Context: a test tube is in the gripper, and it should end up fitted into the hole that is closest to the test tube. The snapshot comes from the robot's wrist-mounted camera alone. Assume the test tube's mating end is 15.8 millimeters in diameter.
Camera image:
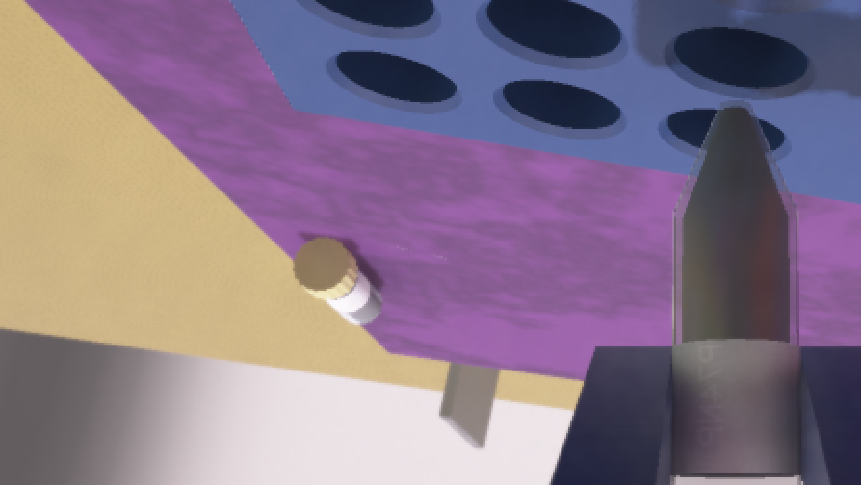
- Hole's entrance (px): (739, 65)
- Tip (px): (735, 104)
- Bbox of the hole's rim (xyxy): [672, 31, 806, 95]
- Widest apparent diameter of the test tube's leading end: 31 px
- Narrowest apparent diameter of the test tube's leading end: 10 px
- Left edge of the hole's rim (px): (672, 54)
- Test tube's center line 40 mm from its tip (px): (736, 416)
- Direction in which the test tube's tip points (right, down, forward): [0.00, -0.99, 0.17]
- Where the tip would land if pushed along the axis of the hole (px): (739, 78)
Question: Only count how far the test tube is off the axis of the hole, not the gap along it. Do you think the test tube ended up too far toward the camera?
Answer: No
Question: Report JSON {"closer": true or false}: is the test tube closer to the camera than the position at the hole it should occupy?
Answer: {"closer": false}
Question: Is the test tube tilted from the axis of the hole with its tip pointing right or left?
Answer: Left
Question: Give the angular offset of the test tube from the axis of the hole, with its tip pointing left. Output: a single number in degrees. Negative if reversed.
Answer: 8.8
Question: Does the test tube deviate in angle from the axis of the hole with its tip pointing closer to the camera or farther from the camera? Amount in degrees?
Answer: Closer, 6.2°
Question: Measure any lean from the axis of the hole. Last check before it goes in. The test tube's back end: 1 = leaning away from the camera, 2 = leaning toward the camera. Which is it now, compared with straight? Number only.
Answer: 1
